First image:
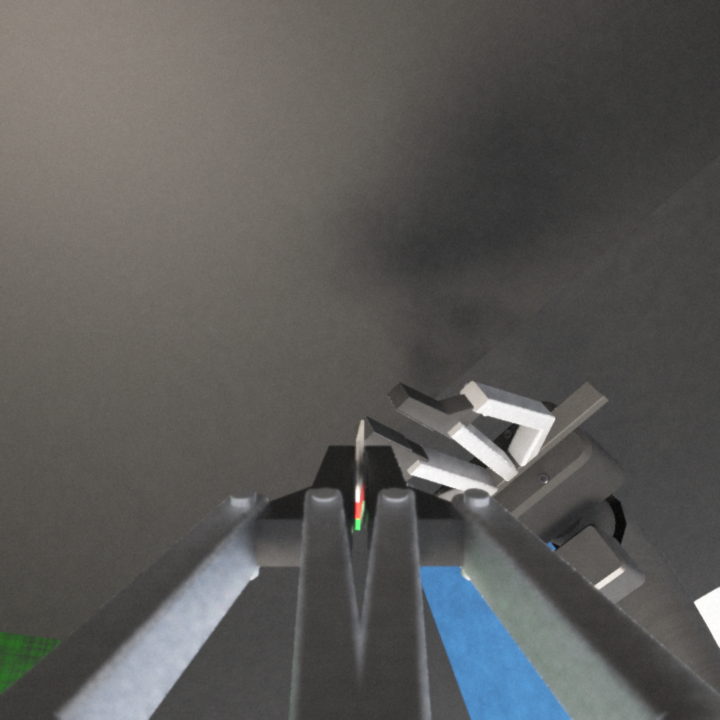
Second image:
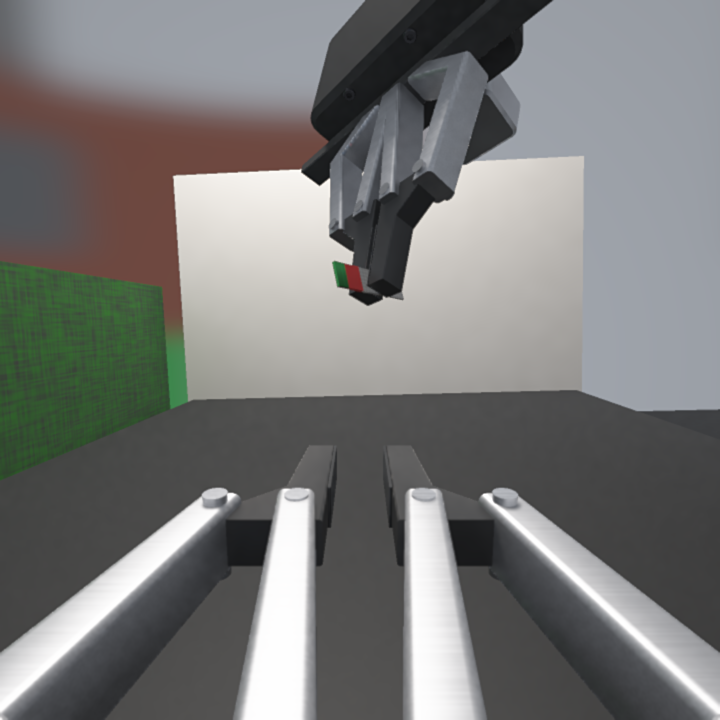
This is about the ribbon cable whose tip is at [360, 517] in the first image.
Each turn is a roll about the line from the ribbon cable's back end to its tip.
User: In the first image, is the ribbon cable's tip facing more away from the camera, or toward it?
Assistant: away
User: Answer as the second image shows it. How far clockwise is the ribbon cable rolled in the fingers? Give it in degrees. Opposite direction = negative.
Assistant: -8.3
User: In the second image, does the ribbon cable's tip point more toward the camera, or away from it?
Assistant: toward
